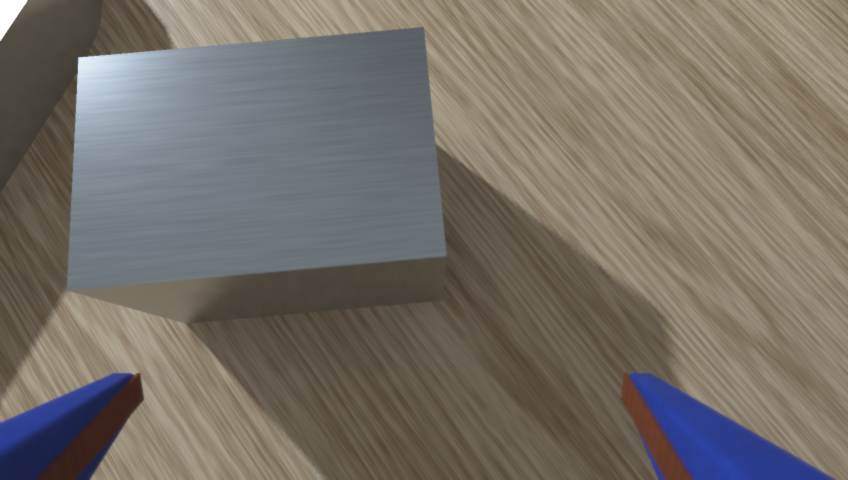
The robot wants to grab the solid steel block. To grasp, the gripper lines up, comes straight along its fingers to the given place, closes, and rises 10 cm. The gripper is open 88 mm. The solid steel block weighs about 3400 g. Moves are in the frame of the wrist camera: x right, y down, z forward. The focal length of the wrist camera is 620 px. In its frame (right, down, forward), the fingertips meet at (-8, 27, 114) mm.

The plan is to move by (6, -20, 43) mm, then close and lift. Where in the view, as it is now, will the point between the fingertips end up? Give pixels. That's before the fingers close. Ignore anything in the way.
(415, 266)

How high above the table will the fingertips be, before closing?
68 mm

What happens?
A finger hits the solid steel block on the way in.
